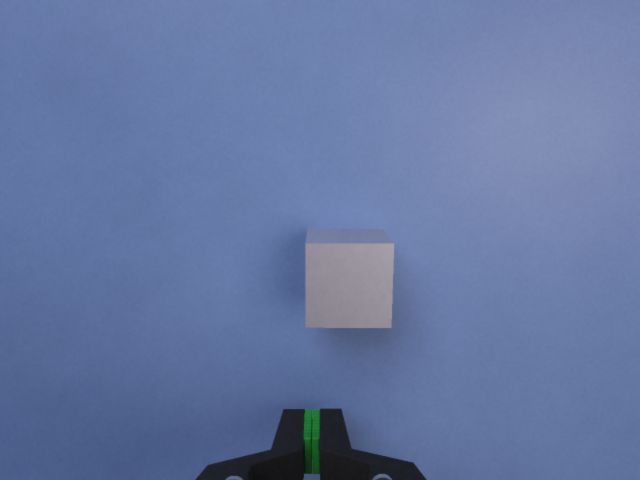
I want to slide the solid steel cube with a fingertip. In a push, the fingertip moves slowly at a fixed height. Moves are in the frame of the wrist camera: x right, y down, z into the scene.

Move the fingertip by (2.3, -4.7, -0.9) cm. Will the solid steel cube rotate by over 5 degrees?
Yes.

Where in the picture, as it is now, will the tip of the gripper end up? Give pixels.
(386, 287)

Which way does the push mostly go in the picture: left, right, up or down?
up
